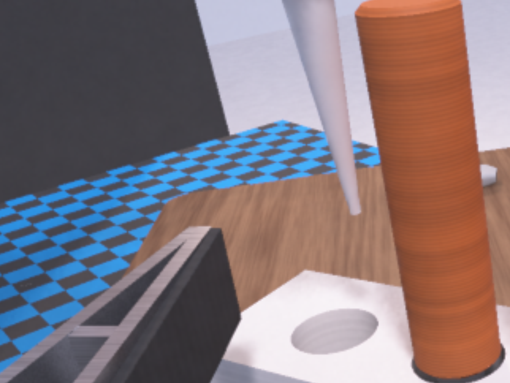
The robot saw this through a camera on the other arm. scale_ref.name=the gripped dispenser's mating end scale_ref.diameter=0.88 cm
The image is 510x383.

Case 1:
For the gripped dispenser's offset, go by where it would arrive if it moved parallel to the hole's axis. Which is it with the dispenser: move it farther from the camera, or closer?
Move it farther from the camera, 4 mm.
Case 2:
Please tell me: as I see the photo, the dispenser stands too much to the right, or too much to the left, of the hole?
Too much to the right
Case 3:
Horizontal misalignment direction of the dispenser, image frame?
right
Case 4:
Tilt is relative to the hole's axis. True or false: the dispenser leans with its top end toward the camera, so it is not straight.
True
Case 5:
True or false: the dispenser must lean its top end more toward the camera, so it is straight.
False
